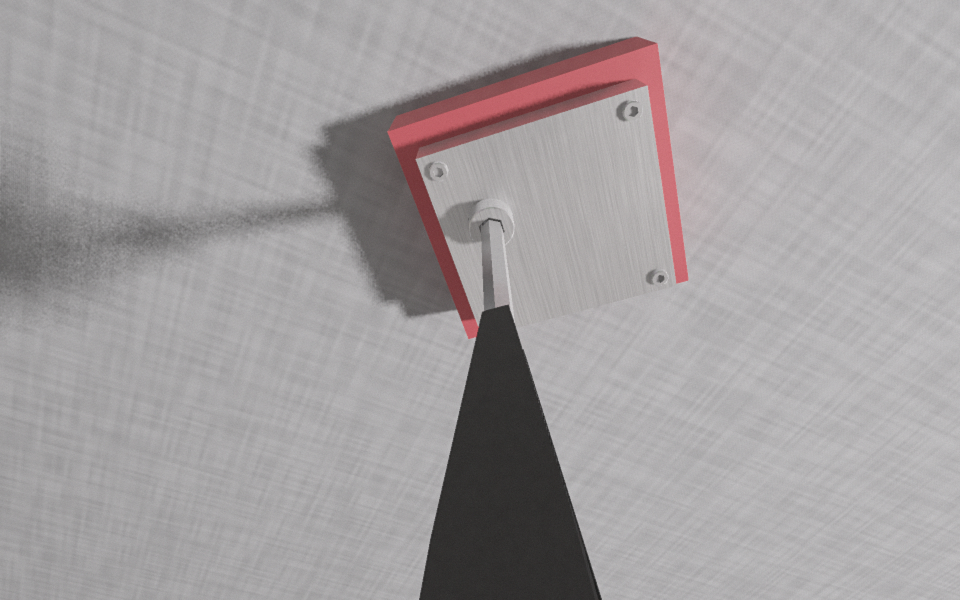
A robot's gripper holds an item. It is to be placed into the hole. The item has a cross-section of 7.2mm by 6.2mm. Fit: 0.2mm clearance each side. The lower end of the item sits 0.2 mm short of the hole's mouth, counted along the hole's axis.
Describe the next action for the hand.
It's lined up and straight, so slide it straight in.
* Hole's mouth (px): [491, 229]
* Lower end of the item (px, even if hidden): [492, 229]
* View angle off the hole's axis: 23 degrees
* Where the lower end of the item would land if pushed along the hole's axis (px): [492, 229]
